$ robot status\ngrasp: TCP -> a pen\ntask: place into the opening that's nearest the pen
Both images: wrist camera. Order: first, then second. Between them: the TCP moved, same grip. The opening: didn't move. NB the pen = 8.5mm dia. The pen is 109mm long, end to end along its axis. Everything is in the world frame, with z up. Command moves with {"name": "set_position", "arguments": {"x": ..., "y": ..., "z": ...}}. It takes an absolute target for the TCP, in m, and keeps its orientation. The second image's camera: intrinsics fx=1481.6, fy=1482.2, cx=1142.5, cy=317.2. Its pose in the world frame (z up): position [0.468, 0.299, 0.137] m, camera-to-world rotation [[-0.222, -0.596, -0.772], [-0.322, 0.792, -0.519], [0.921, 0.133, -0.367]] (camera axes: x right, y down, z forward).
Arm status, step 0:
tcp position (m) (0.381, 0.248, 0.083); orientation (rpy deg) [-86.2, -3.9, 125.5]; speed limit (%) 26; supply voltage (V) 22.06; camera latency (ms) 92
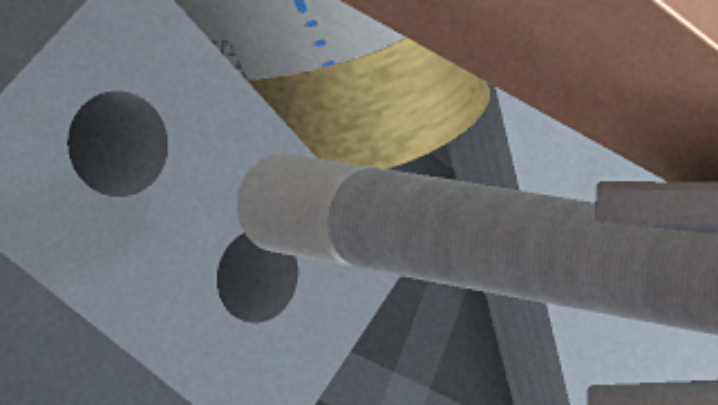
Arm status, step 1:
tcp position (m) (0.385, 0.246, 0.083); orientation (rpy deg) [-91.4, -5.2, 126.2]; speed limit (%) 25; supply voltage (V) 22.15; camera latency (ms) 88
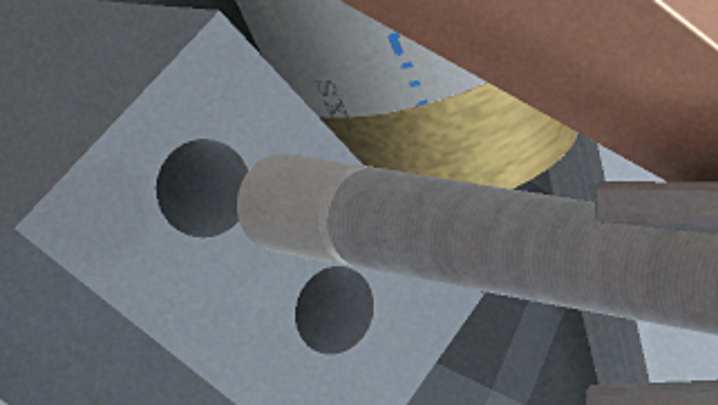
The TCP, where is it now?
(0.385, 0.246, 0.083)
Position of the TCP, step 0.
(0.381, 0.248, 0.083)
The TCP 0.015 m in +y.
{"name": "set_position", "arguments": {"x": 0.385, "y": 0.261, "z": 0.083}}
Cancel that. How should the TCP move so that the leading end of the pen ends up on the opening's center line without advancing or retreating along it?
{"name": "set_position", "arguments": {"x": 0.383, "y": 0.244, "z": 0.083}}
